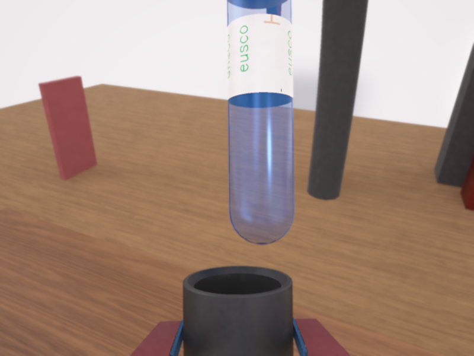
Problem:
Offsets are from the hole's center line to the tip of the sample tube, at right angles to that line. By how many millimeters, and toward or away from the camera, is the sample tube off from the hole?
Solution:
16.2 mm away from the camera.
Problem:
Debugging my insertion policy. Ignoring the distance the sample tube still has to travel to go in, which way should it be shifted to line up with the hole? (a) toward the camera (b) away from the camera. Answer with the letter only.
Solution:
a
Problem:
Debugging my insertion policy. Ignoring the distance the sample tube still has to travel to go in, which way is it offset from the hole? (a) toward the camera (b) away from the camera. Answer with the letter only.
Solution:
b
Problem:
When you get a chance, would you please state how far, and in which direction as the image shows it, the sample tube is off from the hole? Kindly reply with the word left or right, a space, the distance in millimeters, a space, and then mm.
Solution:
right 7.7 mm
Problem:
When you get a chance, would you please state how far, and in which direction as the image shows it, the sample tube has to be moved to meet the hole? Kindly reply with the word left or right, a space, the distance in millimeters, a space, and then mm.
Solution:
left 7.7 mm
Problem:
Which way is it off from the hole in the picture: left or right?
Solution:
Right
